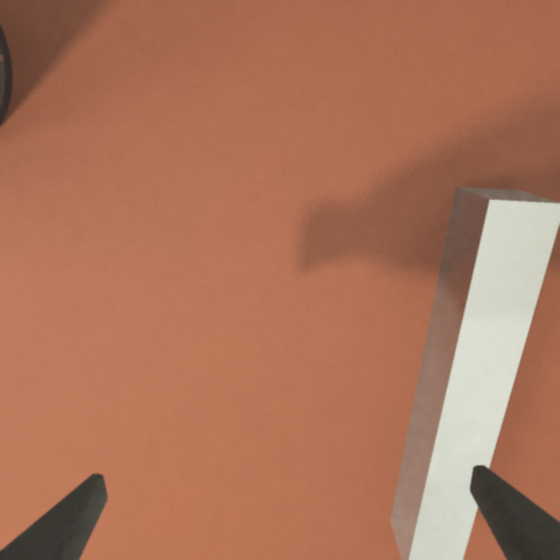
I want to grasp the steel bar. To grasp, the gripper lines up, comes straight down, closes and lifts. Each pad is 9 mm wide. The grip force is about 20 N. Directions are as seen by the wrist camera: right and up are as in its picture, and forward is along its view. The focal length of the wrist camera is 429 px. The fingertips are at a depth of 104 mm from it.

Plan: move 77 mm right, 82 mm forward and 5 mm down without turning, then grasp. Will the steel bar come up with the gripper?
Yes.
